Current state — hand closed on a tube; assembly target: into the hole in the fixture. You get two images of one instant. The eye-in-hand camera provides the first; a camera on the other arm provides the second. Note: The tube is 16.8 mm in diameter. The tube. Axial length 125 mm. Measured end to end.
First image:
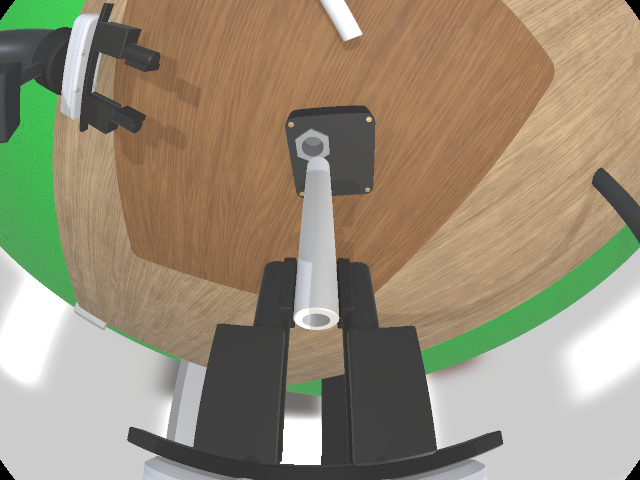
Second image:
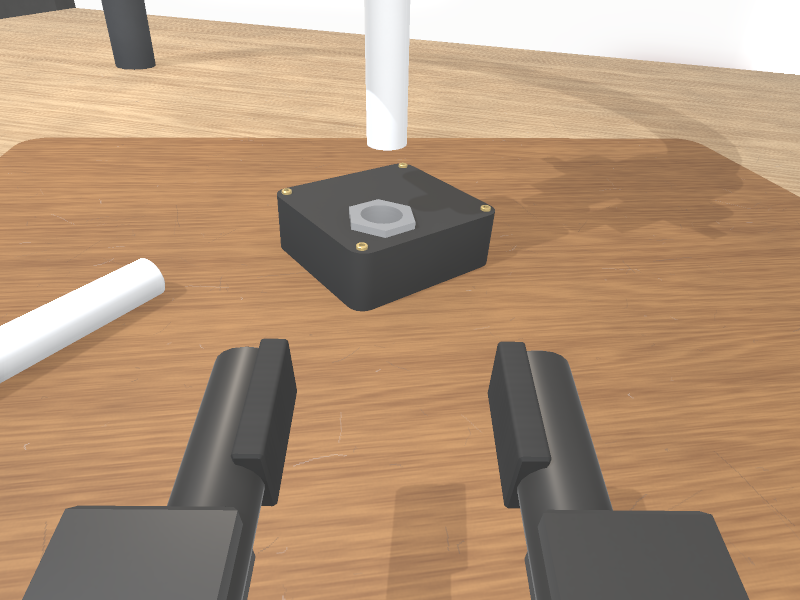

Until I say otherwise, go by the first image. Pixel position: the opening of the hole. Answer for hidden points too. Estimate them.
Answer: [312, 146]

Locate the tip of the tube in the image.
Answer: [318, 167]

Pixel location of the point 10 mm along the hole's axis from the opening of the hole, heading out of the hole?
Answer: [312, 151]

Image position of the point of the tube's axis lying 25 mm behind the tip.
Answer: [318, 182]

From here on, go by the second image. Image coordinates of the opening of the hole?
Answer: [381, 214]

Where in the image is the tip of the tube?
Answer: [386, 143]

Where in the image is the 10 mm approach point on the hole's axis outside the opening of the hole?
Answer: [382, 193]

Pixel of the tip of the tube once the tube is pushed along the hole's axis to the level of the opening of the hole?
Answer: [384, 208]

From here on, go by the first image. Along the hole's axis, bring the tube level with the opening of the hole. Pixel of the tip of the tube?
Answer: [318, 151]

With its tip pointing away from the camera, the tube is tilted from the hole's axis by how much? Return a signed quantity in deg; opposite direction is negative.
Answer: 2

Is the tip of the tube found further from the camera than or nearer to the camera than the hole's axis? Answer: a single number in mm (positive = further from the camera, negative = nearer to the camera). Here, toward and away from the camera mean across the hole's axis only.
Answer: 4.0

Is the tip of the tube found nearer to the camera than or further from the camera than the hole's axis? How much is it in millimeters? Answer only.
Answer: 4.0 mm further

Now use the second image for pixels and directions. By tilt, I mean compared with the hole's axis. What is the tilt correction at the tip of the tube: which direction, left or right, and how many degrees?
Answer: Left, 2°
